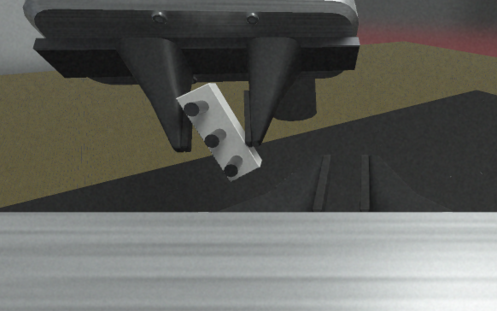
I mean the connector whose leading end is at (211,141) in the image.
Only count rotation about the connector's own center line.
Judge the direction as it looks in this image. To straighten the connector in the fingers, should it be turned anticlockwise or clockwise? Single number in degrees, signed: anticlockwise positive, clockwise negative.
-23
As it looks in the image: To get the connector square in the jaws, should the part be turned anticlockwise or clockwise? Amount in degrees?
Clockwise, 23°
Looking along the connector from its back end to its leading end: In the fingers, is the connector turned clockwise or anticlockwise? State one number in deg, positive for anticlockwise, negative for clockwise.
-23
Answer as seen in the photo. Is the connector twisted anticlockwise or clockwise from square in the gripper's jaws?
Anticlockwise
